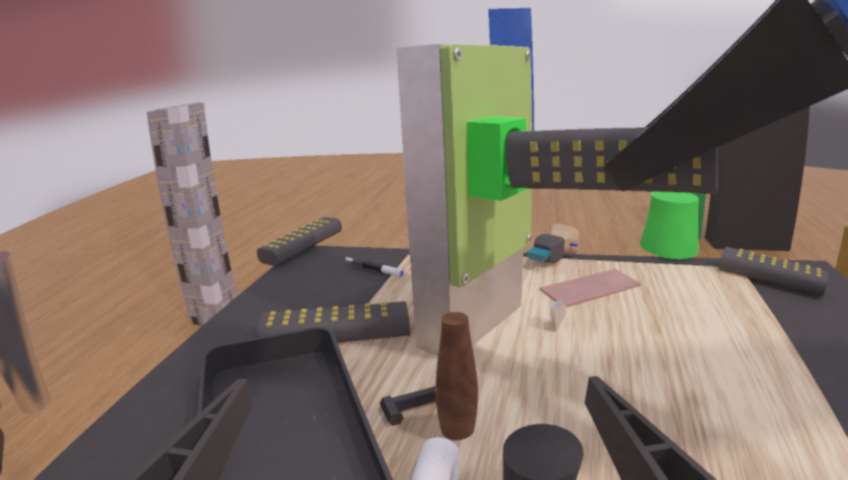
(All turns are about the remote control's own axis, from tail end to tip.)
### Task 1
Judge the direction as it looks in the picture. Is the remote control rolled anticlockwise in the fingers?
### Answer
No

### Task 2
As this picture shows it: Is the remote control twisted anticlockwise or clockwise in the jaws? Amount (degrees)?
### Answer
Clockwise, 14 deg

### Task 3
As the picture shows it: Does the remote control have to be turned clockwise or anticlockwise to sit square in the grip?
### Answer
Anticlockwise
